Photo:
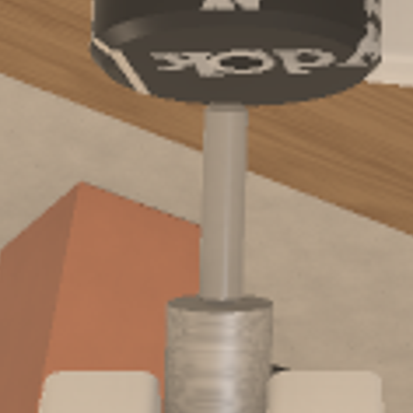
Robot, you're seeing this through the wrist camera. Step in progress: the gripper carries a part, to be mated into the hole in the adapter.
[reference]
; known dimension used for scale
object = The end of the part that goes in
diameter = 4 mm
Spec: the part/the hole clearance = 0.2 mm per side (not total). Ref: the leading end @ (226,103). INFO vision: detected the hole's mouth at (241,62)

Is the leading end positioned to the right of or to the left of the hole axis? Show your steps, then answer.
Leading end at (226,103), hole at (241,62)
Gap along the axis ≈ 3.8 mm
Pushed straight in, it lands at (227,64)
Its miss has a component of 13.2 px to the left
Scale that way ≈ 10.78 px/mm
Offset = 13.2 / 10.78 = 1.2 mm
Answer: left
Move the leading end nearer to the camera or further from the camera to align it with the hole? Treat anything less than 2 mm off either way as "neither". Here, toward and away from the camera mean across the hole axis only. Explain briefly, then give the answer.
Leading end at (226,103), hole at (241,62)
Gap along the axis ≈ 3.8 mm
Pushed straight in, it lands at (227,64)
Its miss has a component of 2.0 px further from the camera
Scale that way ≈ 3.24 px/mm
Offset = 2.0 / 3.24 = 0.6 mm
Answer: neither
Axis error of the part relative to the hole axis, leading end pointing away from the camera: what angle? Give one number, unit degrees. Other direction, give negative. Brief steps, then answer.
If it were straight, the part would be seen about 74° from end-on
It's seen about 93° from end-on
Its tail end leans 93 - 74 = 19° further from the camera, so its leading end points nearer to the camera
Answer: -19
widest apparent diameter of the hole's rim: 46 px
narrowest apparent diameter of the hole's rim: 14 px
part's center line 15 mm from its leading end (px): (221,269)
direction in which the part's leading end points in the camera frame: [0.02, -0.99, 0.10]
